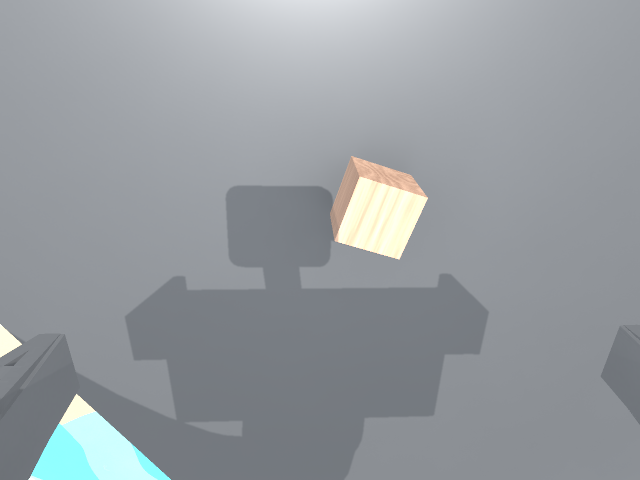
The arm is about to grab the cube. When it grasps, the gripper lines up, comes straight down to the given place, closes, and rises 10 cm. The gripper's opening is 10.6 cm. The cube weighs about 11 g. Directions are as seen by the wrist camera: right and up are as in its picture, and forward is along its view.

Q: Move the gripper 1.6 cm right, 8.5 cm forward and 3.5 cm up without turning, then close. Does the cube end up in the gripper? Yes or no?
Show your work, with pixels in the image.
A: Open fingertips: (237, 210) and (509, 209)
Their height above the table: 1.5 cm
Way in: clear.
The fingers overlap it by 1.1 cm from their tips.
Width at the pads: 3.1 cm
Once gripped, the pads press on it head-on.
Weight: about 11 g
Center of mass: (374, 206), 0.1 cm horizontally from the middle of where it's gripped
The pads can hold that.
Answer: Yes
